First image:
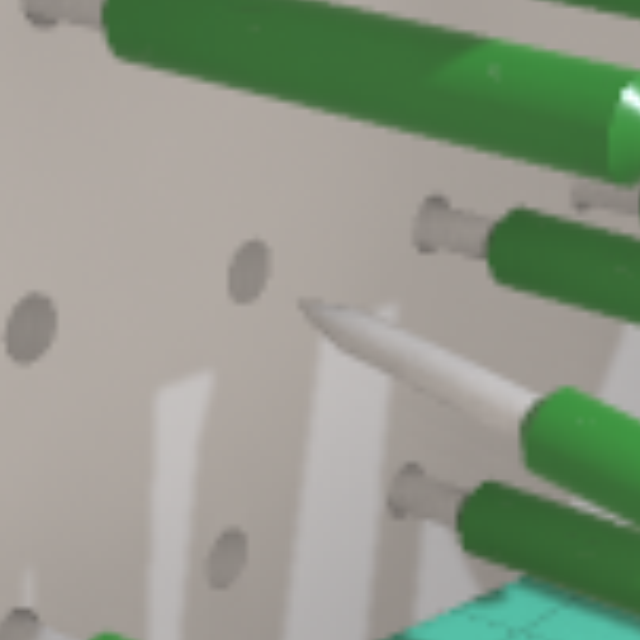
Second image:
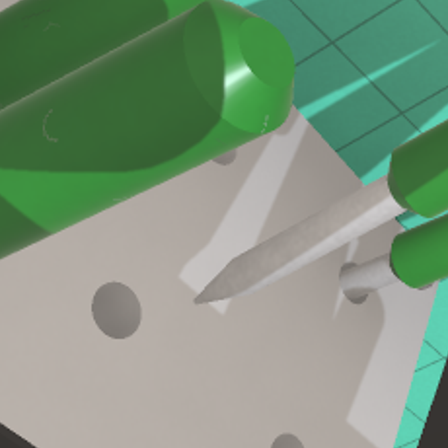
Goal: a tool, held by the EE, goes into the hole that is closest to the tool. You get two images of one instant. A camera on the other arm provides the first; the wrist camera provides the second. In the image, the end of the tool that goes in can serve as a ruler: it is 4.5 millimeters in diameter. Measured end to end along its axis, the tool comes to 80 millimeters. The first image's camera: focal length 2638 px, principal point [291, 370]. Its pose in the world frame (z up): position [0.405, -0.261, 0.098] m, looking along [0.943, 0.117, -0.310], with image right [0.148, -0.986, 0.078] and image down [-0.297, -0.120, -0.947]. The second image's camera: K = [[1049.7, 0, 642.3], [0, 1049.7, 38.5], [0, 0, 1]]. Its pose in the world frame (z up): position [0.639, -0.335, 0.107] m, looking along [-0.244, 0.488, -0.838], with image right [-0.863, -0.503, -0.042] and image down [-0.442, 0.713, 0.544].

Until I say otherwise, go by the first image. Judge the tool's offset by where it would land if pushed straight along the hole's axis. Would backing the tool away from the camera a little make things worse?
No
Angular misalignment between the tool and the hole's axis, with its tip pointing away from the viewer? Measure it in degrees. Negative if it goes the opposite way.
-4
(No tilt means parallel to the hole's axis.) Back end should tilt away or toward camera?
toward
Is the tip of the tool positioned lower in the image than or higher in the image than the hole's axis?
lower
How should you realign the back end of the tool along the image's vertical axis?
Tilt it up
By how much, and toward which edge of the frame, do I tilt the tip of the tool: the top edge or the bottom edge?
8° toward the bottom edge
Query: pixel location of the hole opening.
[249, 272]
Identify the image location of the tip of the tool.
[297, 302]
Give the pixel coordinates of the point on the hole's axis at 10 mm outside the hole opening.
[330, 296]
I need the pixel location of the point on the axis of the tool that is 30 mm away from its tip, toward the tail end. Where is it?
[557, 432]
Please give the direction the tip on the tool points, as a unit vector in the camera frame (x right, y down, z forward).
[-0.76, -0.40, 0.52]
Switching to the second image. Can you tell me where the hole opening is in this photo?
[117, 310]
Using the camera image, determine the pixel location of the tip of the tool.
[195, 301]
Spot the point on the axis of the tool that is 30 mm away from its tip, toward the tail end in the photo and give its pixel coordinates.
[419, 180]
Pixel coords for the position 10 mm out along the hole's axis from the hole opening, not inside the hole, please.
[183, 281]
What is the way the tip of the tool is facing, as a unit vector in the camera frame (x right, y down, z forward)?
[-0.86, 0.47, 0.17]
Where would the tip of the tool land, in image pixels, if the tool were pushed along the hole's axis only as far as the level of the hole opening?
[138, 325]
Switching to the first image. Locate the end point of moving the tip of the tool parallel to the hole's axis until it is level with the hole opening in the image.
[227, 280]
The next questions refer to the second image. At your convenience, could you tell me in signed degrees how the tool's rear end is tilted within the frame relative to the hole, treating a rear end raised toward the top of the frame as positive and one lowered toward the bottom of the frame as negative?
+5°
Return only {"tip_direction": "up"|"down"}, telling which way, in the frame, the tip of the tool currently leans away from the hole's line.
{"tip_direction": "down"}
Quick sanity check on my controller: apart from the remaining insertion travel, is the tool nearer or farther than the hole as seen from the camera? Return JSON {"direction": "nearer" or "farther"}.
{"direction": "farther"}
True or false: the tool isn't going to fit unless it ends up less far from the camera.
True
